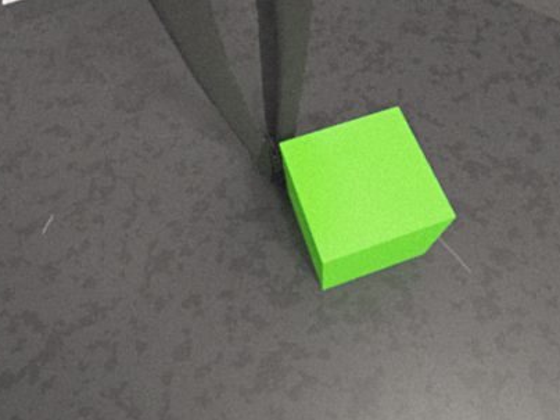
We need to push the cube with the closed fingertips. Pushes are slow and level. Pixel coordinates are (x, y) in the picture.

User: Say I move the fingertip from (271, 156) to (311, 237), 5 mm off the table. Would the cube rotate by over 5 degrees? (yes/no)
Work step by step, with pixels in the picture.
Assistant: In the picture, it goes mostly down.
The center of mass is at (358, 203). Projected to the push's height, it's at (354, 219).
The push's line passes left of the center of mass.
Pushing down, left of the center of mass, turns it counterclockwise.
Answer: yes
